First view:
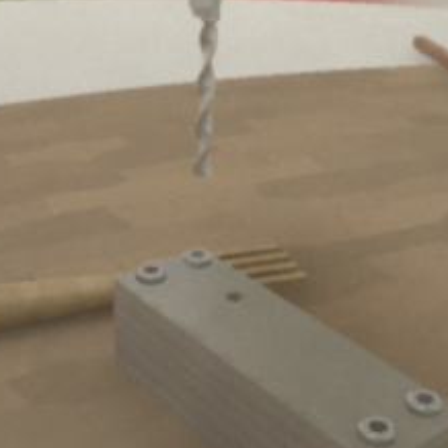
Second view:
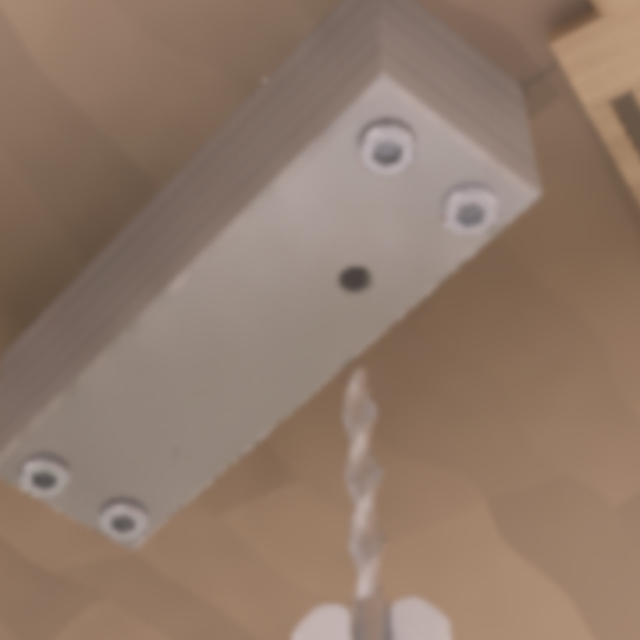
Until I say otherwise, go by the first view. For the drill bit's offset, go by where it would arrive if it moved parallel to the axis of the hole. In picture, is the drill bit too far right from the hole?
No
